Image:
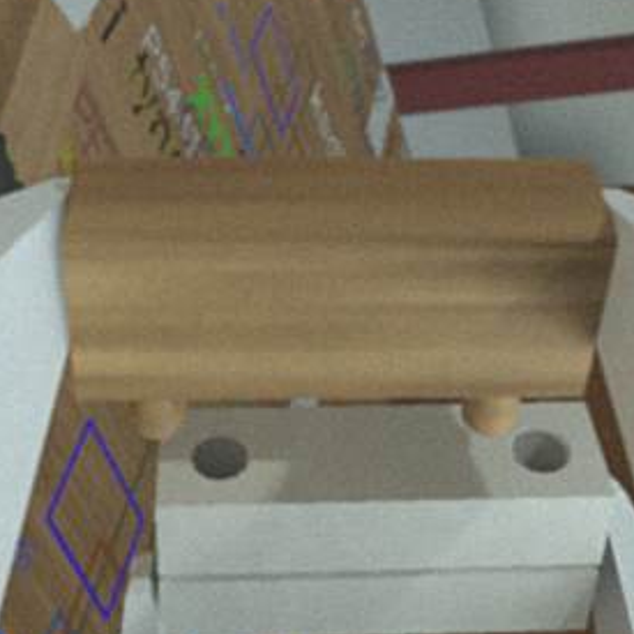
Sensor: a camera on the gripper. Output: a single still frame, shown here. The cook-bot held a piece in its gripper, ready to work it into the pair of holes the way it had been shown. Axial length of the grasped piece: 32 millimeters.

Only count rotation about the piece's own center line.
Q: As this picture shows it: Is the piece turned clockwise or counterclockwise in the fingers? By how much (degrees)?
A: 3° counterclockwise
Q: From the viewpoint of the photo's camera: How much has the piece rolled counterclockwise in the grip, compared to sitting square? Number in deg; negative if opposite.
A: 3
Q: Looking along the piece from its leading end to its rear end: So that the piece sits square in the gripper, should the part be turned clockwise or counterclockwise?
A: counterclockwise
